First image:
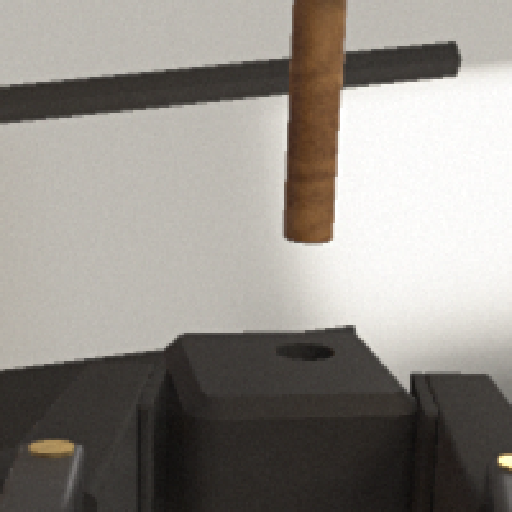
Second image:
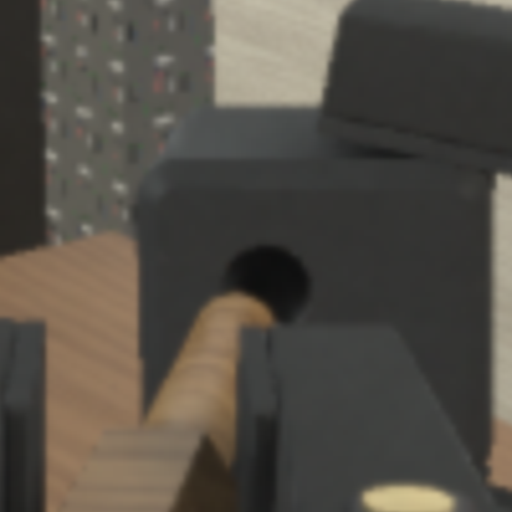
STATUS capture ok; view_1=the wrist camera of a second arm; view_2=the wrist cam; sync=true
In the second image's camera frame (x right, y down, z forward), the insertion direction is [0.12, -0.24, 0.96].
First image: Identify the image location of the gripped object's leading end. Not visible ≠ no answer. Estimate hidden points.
(307, 239)

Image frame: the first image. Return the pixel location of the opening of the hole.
(305, 351)

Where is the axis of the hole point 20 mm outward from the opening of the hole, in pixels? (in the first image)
(312, 207)

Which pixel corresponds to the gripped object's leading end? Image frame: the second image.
(236, 333)

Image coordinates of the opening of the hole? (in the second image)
(266, 289)

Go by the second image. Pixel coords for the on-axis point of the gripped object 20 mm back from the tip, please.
(207, 397)

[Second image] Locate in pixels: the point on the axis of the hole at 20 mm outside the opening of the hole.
(246, 346)

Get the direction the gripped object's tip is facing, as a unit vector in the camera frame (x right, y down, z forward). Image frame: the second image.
[0.14, -0.24, 0.96]

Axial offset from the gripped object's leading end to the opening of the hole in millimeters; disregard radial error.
15.4 mm

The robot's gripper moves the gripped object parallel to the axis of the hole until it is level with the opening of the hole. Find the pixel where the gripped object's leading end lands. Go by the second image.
(252, 290)

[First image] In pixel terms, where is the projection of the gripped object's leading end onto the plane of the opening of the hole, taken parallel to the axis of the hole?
(302, 348)

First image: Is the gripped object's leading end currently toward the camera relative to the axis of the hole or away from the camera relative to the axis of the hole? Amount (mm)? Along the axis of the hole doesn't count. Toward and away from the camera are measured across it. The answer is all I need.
away, 1.2 mm

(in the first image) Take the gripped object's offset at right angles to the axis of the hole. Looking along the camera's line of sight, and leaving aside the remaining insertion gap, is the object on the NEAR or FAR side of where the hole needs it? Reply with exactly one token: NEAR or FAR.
FAR
